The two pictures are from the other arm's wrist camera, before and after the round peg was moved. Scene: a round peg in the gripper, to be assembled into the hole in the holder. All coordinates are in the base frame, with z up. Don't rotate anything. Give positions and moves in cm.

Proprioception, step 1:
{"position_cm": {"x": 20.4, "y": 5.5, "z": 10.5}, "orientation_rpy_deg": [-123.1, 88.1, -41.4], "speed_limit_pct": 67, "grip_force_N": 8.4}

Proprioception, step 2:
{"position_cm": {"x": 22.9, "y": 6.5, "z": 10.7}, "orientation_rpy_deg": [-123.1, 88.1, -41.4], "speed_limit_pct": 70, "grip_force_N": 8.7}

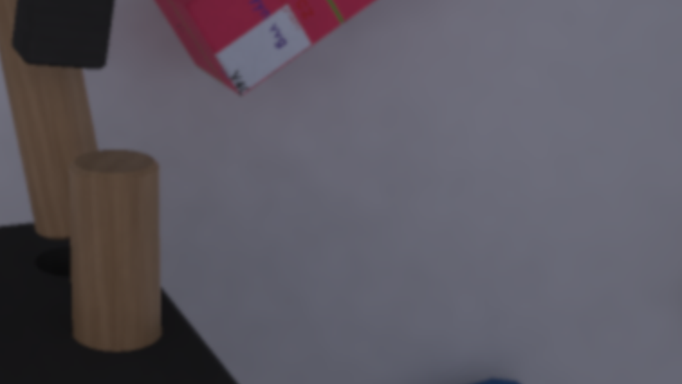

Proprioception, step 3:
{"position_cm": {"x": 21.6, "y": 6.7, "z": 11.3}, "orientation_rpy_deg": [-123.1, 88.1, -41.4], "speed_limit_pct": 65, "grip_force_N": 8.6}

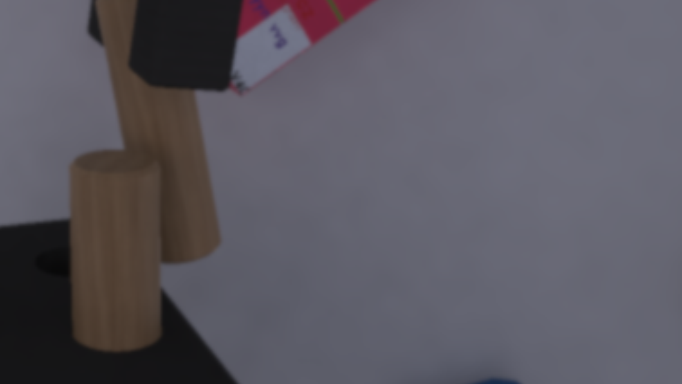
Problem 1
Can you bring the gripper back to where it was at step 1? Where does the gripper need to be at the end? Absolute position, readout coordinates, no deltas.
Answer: {"x": 20.4, "y": 5.5, "z": 10.5}
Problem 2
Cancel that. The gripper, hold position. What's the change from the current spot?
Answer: {"x": 0.0, "y": 0.0, "z": 0.0}
